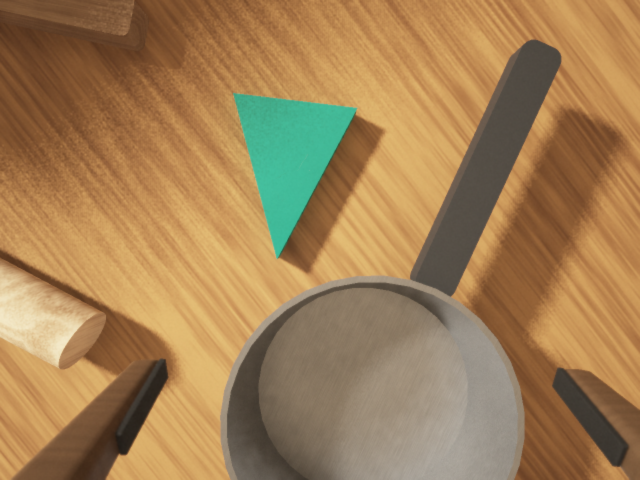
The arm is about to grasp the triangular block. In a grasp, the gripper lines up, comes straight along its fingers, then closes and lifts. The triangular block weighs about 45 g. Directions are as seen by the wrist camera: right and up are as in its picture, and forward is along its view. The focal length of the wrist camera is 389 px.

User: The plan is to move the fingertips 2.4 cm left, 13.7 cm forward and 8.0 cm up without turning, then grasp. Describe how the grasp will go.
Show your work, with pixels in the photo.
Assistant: Open fingertips: (217, 154) and (372, 158)
Their height above the table: 1.8 cm
Way in: clear.
Between the pads: nothing. They close 0.4 cm short of it.
Answer: The fingers miss it, and close on air.

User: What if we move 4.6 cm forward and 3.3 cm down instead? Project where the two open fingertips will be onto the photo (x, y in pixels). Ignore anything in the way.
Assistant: (218, 418) and (475, 424)

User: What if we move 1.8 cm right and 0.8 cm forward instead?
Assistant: (252, 357) and (606, 365)

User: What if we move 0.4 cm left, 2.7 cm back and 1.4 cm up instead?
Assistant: (79, 338) and (629, 351)

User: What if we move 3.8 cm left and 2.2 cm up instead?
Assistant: (5, 272) and (391, 281)

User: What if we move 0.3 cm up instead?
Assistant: (167, 353) and (553, 362)

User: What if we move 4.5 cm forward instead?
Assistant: (218, 325) and (476, 331)
